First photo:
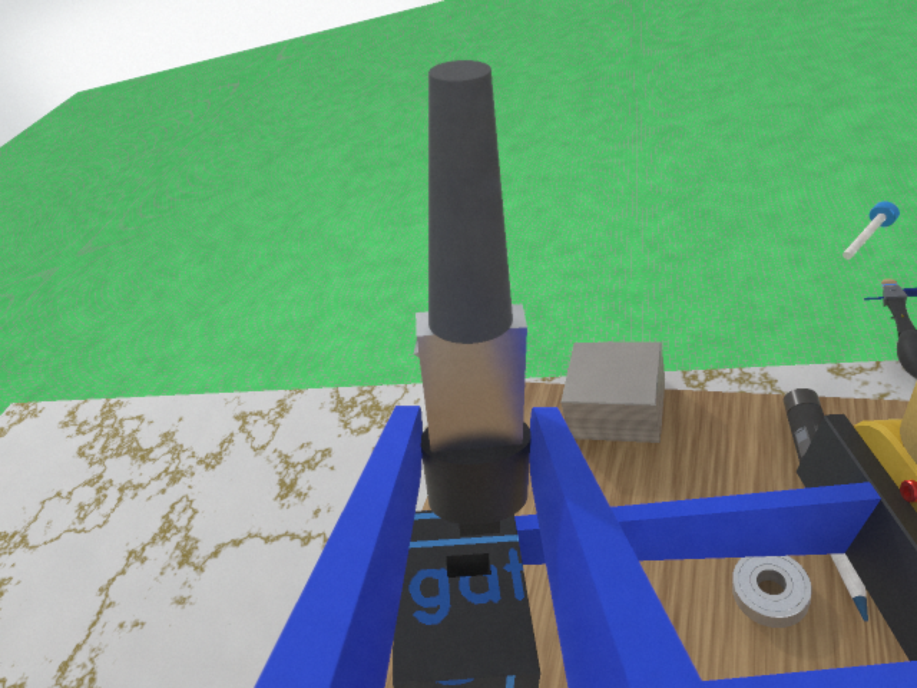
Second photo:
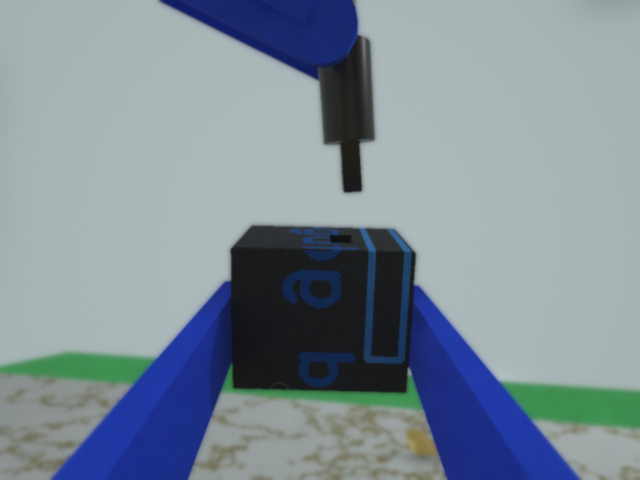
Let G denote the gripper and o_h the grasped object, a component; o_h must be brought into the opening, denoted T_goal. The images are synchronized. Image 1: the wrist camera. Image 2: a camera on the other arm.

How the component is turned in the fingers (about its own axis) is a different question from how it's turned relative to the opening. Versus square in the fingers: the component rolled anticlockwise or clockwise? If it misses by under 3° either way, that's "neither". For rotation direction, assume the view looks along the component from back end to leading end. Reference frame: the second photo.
anticlockwise
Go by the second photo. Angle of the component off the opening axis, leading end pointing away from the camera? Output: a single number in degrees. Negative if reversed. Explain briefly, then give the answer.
If it were straight, the component would be seen about 84° from end-on
It's seen about 87° from end-on
Its back end leans 87 - 84 = 3° further from the camera, so its leading end points nearer to the camera
Answer: -3
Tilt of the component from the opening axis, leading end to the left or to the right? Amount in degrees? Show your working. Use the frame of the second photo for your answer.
Leading end at x=352, y=191
20 mm back along its center line: x=346, y=88
If it were straight, that would be at x=356, y=87
The difference has a component of 10.1 px to the left
At about 5.19 px/mm, that's 10.1 / 5.19 = 1.9 mm
Its back end leans asin(1.9 / 20) = 5° that way, so its leading end points to the right
Answer: right, 5°
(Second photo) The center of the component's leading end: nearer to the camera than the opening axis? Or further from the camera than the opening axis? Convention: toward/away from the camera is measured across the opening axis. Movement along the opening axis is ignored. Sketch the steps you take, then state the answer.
The second photo: leading end at x=352, y=191, opening at x=341, y=238
The first photo: leading end at x=479, y=526, opening at x=468, y=565
Let g be the gap along the axis, d the offset away from the second photo's camera, and s the offset to the right in the second photo
s ≈ 1.8 mm
In the second photo it looks 9.5 mm out along the axis: 0.98 g + 0.2 d = 9.5
In the first photo it looks 1.9 mm across the axis (right is positive): -1.0 d - 0.04 s = 1.9
Solving: g = 10.1 mm, d = -2.0 mm
Answer: nearer
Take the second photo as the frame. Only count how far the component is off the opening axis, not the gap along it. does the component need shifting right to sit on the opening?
no
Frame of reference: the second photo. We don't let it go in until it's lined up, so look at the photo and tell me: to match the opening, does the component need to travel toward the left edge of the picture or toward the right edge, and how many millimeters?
Toward the left edge, 1.8 mm
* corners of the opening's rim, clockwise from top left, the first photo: x=446, y=556, x=488, y=553, x=491, y=574, x=447, y=577
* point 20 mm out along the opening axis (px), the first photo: x=469, y=501
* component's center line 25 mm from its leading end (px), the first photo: x=475, y=446
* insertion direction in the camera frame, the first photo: [0.00, 0.77, 0.64]
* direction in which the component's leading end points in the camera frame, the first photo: [0.04, 0.71, 0.71]
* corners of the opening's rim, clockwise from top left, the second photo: x=329, y=234, x=351, y=235, x=353, y=243, x=330, y=242
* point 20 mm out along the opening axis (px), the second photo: x=344, y=141
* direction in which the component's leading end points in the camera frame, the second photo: [0.07, 0.99, 0.15]
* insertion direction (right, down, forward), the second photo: [-0.02, 0.98, 0.20]
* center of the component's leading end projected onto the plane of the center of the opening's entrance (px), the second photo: x=350, y=241
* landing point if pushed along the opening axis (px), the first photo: x=478, y=556
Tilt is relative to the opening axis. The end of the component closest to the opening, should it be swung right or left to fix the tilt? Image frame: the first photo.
It should be swung left.
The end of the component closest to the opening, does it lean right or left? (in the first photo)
It leans right.
